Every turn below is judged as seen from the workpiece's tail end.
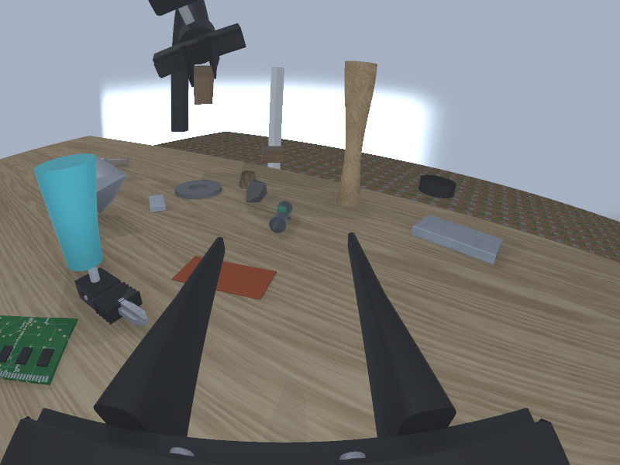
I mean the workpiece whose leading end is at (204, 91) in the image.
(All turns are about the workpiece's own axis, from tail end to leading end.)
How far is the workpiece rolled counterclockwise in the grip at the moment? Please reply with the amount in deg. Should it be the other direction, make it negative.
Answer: 21

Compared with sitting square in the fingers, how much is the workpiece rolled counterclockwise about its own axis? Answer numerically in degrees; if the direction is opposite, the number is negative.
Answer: 21
